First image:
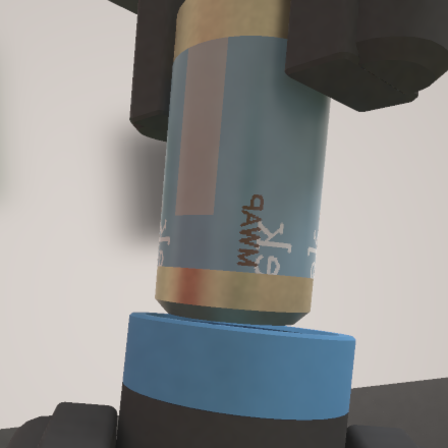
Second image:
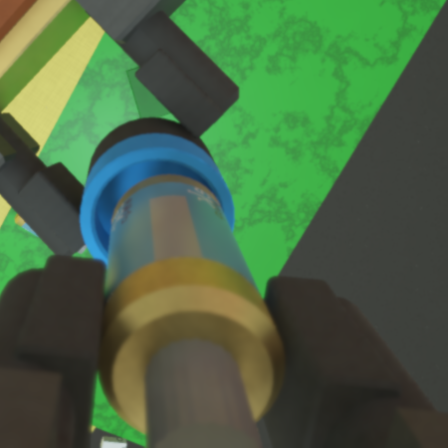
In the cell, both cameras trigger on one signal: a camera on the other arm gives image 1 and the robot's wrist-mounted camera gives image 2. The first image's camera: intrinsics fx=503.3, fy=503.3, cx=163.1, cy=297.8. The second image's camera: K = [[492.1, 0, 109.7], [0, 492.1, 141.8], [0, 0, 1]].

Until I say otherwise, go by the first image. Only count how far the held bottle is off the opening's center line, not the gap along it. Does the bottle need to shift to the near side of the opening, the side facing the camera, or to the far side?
near
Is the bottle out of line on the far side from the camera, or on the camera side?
On the far side from the camera, 1.4 mm.
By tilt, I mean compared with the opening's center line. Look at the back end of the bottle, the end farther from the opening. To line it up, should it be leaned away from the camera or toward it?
Away
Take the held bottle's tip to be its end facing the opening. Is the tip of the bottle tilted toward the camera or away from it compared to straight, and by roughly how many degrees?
Away from the camera, 3°
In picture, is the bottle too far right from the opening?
No
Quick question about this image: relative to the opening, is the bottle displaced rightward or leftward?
It's displaced leftward.
